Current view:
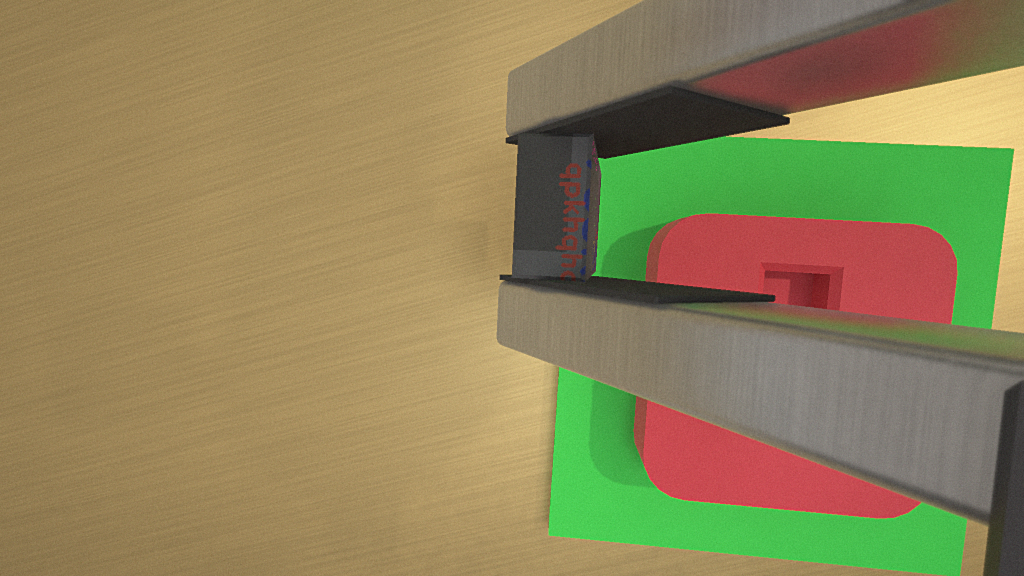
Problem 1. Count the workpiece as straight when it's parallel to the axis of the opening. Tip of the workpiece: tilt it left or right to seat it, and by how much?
Left by 6.4°
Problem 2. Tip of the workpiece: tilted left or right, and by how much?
Right by 6.4°
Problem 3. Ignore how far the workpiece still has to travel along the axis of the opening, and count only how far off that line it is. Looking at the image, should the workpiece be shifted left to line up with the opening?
No
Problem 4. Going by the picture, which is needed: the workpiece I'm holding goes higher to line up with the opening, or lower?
lower
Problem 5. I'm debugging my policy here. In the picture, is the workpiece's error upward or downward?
Upward
